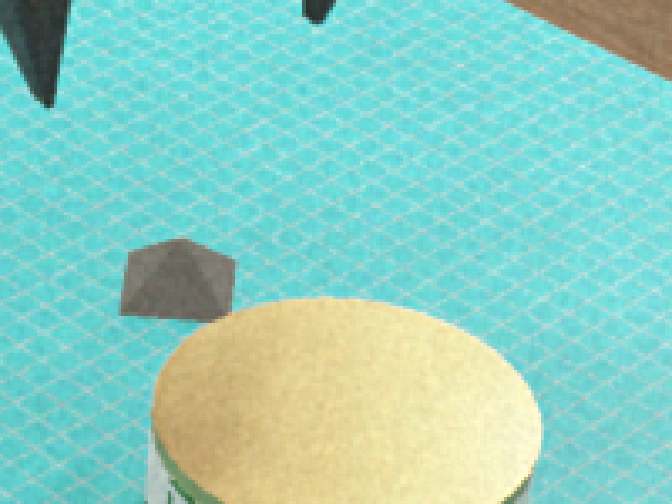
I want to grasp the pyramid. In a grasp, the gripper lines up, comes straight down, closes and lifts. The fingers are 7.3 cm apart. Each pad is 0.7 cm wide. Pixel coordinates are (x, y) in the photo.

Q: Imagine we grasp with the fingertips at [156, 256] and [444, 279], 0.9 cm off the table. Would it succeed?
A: No
